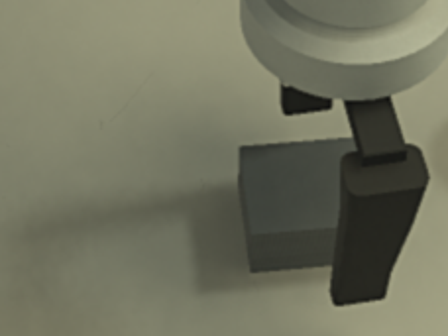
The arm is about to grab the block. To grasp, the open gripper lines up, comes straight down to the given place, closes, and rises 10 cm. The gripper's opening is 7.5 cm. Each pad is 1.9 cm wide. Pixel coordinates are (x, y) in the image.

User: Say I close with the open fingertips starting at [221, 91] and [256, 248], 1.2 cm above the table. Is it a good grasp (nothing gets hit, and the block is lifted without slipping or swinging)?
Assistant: No.
